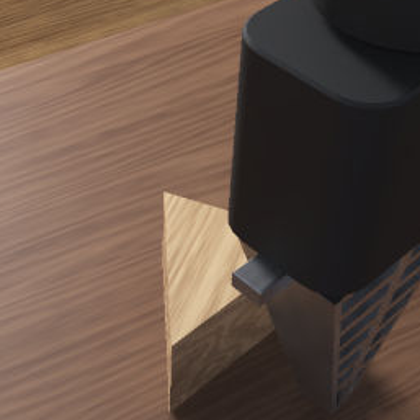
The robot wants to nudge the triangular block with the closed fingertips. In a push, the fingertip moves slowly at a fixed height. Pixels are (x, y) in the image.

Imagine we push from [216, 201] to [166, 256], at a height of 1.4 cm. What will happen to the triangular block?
It slides, and turns counterclockwise by about 35° (seen from above).
